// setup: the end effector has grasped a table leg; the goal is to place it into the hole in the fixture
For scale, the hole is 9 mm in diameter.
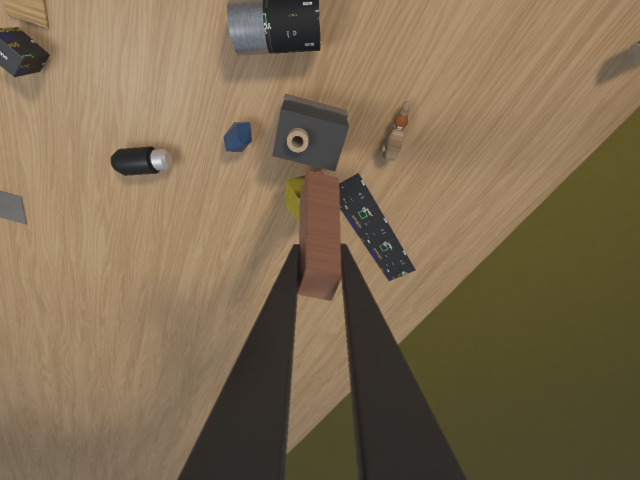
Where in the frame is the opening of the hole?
[297, 141]
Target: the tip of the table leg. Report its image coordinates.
[318, 175]
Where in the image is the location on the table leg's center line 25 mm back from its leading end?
[319, 190]
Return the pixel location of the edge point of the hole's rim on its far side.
[297, 147]
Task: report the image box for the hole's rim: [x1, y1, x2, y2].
[291, 135, 303, 147]
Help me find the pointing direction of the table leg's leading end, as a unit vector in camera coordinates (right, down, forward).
[0.02, -0.59, 0.81]
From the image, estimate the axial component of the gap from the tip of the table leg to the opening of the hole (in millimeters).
5
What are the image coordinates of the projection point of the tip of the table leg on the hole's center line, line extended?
[297, 144]
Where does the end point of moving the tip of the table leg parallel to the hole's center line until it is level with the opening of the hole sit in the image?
[318, 173]
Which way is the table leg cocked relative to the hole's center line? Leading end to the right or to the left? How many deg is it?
0 degrees
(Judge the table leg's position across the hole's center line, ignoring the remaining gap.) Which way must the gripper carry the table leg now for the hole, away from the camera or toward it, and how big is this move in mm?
Toward the camera, 23 mm.
